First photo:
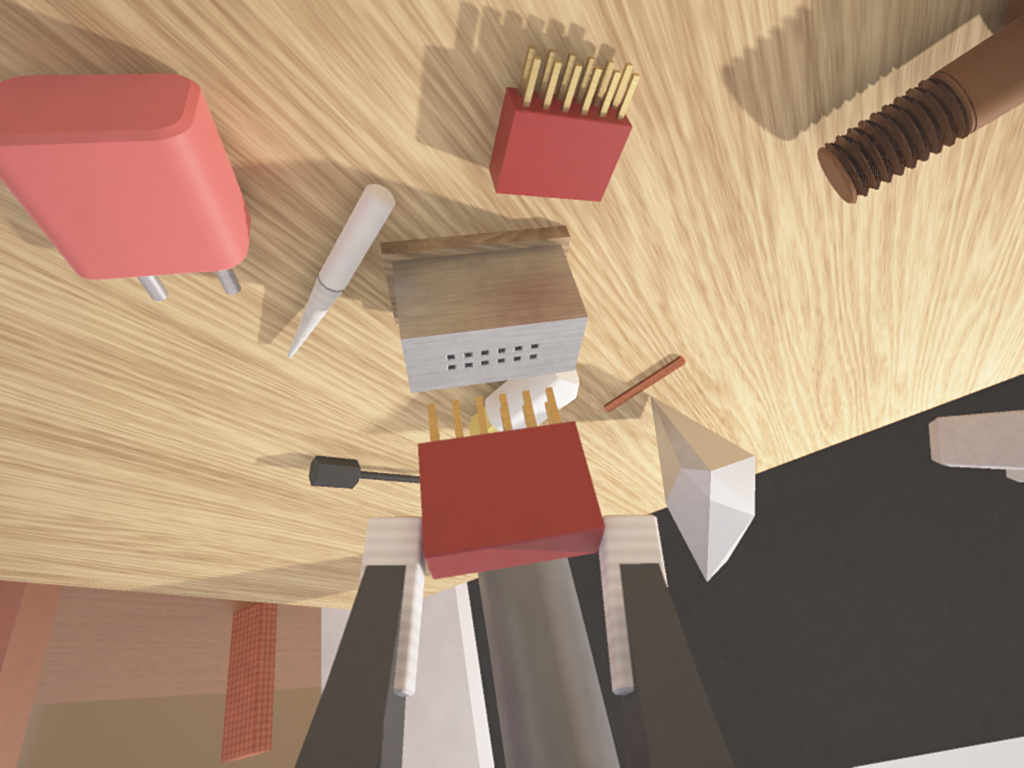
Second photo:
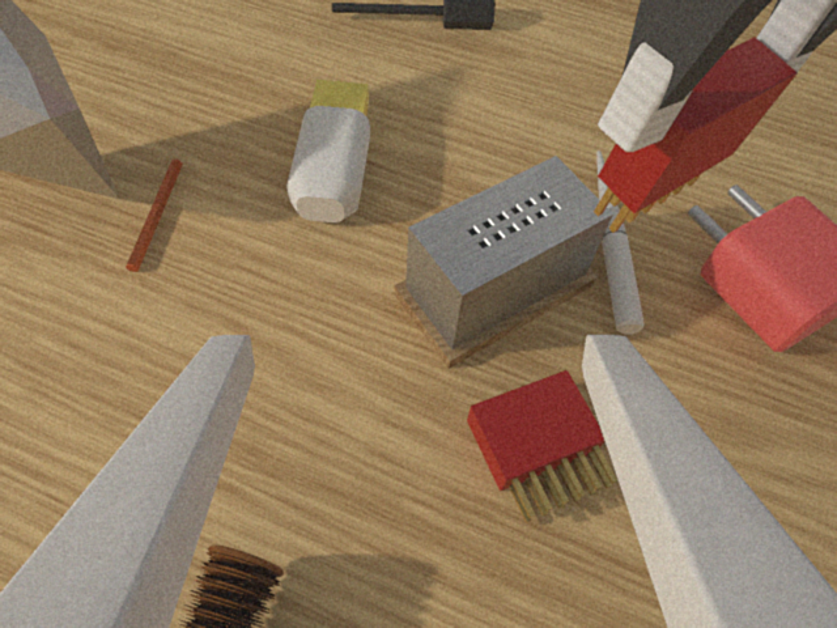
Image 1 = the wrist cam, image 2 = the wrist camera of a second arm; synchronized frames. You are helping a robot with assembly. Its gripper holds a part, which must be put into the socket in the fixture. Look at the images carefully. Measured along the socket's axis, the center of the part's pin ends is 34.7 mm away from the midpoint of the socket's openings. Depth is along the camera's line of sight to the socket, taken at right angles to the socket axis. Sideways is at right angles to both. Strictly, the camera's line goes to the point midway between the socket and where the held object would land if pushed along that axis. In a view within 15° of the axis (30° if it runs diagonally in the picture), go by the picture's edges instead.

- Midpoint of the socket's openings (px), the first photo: (493, 357)
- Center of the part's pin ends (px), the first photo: (491, 404)
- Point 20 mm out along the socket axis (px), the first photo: (505, 413)
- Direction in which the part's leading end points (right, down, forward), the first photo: [-0.16, -0.77, 0.62]
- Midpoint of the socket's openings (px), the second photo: (514, 218)
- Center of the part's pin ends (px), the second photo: (644, 197)
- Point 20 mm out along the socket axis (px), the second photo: (526, 170)
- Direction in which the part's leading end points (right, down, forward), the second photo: [-0.12, 0.47, 0.88]
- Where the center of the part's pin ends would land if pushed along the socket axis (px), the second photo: (602, 282)
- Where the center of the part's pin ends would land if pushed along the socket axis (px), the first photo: (467, 290)

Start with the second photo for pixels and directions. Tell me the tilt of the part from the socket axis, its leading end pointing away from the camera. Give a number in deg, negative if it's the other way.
1

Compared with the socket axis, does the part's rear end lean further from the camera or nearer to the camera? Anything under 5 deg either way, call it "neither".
neither

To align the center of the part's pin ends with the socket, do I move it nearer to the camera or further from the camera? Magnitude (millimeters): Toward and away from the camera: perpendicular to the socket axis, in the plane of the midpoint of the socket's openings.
Further, 11 mm

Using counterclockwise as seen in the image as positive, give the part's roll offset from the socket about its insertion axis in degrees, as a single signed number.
3

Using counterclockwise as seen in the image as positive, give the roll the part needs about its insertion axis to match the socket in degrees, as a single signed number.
-3

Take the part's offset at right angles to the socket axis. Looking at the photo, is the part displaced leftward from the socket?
No

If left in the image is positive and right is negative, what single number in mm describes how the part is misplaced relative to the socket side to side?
-29 mm

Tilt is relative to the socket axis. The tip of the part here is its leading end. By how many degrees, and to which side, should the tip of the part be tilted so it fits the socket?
5° to the right

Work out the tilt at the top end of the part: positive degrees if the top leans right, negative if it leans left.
+5°

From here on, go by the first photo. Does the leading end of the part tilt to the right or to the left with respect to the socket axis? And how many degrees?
Right, 2 deg
